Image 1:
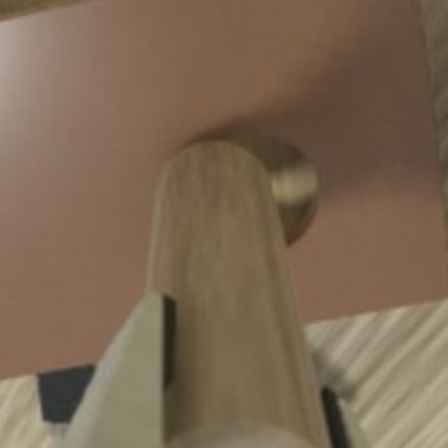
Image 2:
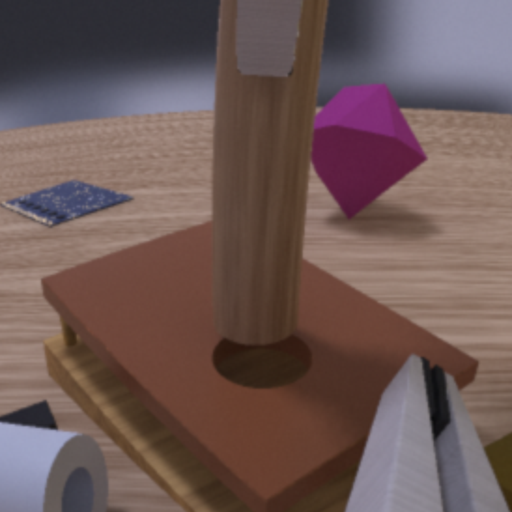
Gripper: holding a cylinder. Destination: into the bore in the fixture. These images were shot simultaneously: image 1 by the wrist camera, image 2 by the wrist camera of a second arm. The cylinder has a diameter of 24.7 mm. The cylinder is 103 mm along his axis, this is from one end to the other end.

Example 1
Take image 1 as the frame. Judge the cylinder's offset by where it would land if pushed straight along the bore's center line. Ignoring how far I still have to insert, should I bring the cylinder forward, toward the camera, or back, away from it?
I should bring it back.

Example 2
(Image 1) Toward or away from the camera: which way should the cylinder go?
Away from the camera

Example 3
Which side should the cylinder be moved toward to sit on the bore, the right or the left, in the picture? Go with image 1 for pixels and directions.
right

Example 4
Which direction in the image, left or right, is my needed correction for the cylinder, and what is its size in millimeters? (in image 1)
Right, 8.5 mm
